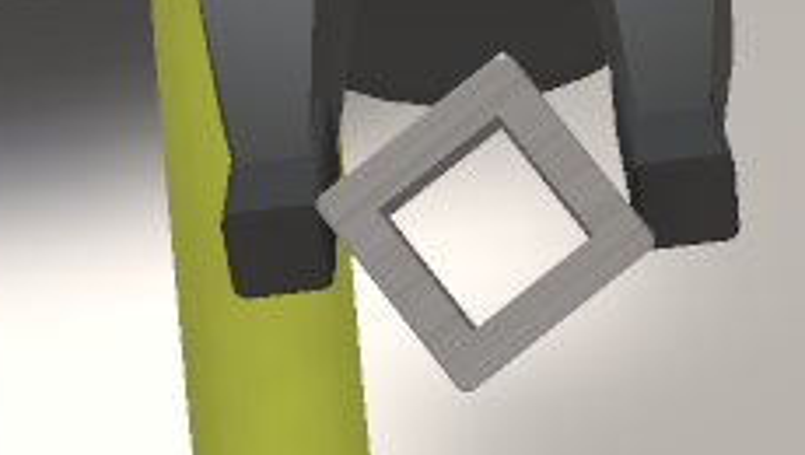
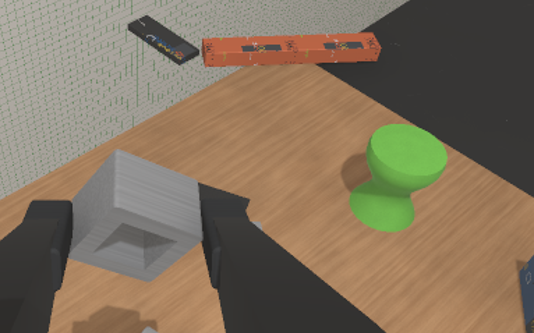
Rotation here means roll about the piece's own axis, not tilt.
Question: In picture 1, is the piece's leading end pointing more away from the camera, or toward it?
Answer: toward
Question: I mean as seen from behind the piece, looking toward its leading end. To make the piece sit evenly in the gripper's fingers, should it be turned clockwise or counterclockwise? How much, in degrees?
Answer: counterclockwise, 32°
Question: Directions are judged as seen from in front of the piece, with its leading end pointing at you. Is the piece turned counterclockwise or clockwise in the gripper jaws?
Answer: counterclockwise
